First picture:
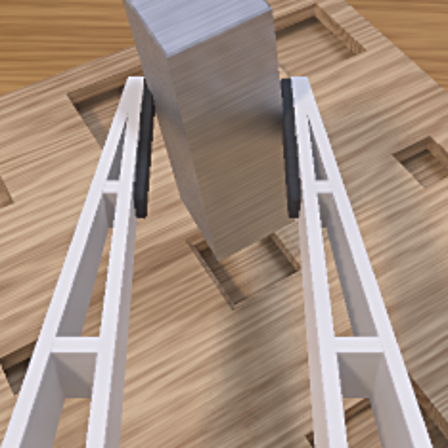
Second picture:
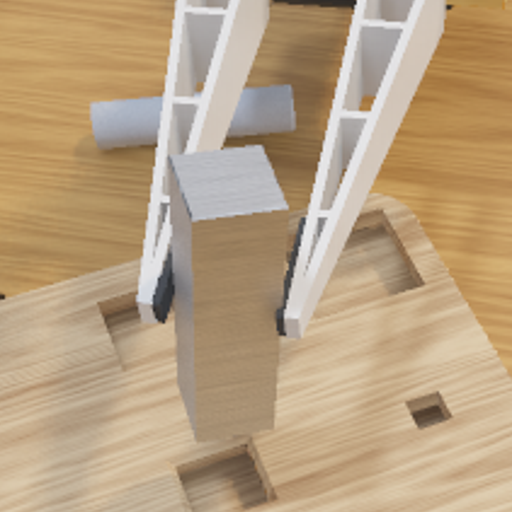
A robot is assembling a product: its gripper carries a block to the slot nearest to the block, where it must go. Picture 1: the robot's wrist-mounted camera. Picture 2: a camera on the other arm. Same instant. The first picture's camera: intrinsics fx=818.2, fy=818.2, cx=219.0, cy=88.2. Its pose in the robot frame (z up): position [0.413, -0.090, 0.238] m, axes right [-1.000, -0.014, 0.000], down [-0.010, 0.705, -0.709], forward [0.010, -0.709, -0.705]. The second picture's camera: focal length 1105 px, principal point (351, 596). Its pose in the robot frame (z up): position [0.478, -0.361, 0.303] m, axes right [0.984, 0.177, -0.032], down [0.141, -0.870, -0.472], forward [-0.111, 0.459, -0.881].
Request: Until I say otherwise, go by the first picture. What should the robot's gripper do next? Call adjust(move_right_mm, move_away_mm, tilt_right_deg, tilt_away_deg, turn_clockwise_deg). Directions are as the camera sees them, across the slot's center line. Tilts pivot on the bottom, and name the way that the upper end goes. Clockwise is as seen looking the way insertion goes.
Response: adjust(3.0, 5.3, 7, 5, -3)
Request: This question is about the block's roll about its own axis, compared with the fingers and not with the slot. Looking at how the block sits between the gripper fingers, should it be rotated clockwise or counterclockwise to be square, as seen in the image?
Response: Clockwise
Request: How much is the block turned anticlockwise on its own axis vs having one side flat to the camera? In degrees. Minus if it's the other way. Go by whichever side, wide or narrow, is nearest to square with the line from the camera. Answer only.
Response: 18.6
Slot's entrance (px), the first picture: (248, 253)
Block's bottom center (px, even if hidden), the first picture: (236, 210)
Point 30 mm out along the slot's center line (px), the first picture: (251, 177)
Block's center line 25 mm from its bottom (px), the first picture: (223, 145)
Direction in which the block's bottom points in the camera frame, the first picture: [0.12, 0.65, 0.75]
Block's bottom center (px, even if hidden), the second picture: (225, 407)
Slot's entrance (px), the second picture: (221, 479)
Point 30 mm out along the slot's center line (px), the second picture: (204, 408)
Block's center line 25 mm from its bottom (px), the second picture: (226, 333)
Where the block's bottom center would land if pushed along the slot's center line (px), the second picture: (237, 465)
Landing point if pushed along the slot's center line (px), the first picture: (235, 270)
